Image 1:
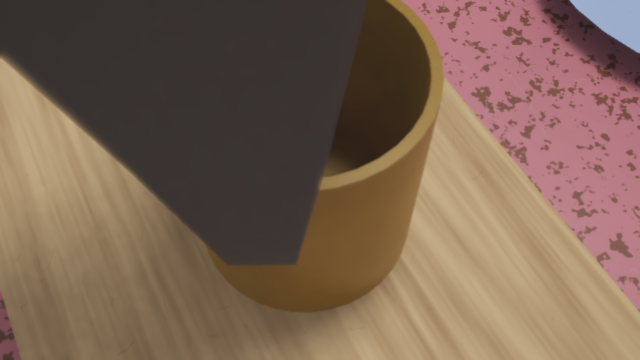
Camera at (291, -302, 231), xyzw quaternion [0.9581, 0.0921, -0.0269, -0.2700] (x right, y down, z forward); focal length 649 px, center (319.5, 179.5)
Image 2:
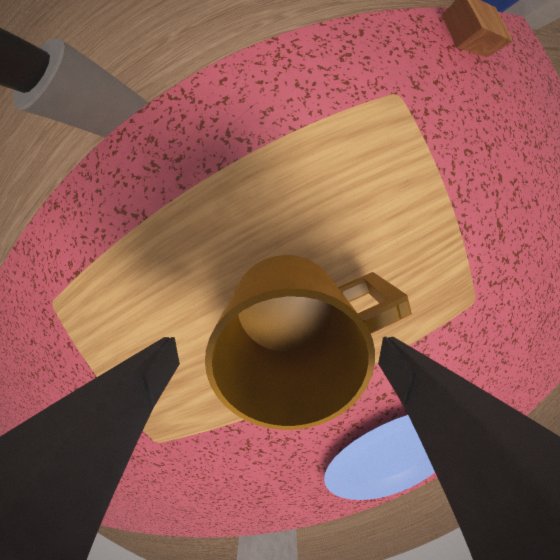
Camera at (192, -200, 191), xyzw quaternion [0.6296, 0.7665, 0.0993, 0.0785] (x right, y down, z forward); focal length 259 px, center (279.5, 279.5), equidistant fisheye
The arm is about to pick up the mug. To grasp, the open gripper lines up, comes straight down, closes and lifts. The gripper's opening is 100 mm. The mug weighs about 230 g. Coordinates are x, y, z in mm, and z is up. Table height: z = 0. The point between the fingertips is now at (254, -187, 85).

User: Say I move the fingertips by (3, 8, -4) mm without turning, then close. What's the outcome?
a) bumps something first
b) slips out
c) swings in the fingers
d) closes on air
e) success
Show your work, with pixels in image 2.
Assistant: Open fingertips: (194, 356) and (389, 353)
Their height above the table: 82 mm
Way in: clear.
The fingers overlap it by 6 mm from their tips.
Width at the pads: 82 mm
Once gripped, the pads press on it head-on.
Weight: about 230 g
Center of mass: (296, 323), 10 mm horizontally from the middle of where it's gripped
The pads can hold that.
Answer: e
